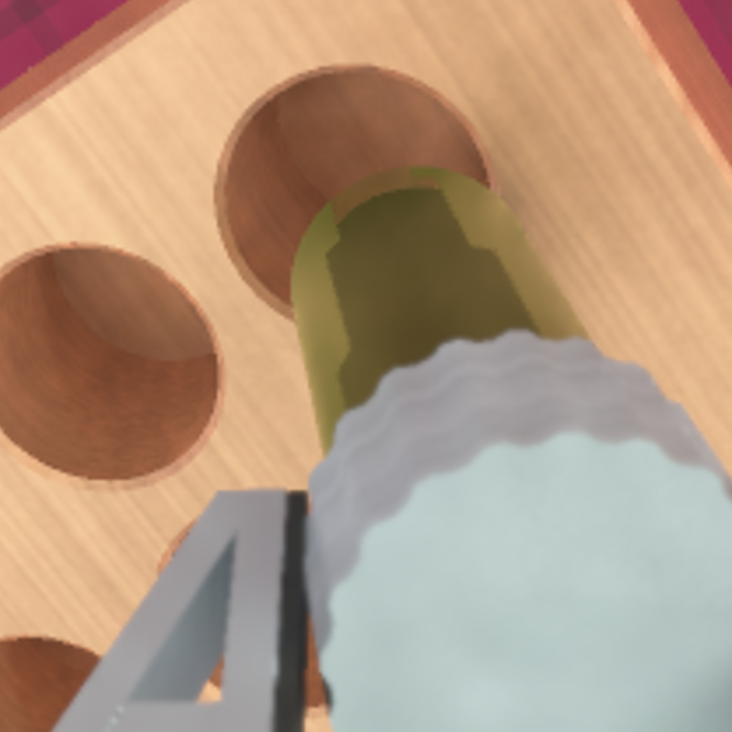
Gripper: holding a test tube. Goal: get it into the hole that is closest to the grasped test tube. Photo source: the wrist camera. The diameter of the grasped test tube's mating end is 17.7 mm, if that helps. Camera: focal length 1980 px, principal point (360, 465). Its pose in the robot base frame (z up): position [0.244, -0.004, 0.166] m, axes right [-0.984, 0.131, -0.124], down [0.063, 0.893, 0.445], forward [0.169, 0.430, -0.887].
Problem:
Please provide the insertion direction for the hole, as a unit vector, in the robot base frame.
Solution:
[0.00, 0.00, -1.00]
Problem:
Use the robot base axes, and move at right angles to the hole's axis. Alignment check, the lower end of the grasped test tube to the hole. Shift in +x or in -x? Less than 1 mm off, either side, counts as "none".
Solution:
+x
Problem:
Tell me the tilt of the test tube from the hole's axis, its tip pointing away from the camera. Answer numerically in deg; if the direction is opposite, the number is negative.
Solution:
7
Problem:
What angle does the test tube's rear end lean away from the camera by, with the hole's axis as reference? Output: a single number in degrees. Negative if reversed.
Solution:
-7
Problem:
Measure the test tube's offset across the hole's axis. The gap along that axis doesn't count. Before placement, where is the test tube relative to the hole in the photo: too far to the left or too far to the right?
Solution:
It's too far to the right.
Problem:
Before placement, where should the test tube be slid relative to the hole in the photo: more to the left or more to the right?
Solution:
It should be slid more to the left.
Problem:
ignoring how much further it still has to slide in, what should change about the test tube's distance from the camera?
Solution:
make it closer
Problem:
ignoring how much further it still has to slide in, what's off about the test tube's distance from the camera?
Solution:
it's too far
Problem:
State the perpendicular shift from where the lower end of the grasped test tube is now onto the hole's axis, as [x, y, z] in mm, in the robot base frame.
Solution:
[4.0, -4.8, 0.0]
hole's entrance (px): (356, 206)
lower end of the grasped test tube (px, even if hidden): (411, 282)
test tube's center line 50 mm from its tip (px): (534, 591)
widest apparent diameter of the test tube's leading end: 220 px
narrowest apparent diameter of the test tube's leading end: 207 px
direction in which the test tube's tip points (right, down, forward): [-0.10, -0.39, 0.92]
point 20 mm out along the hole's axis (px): (316, 308)
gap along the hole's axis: 4.0 mm
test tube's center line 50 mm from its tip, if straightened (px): (310, 645)
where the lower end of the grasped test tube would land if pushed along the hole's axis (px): (417, 262)
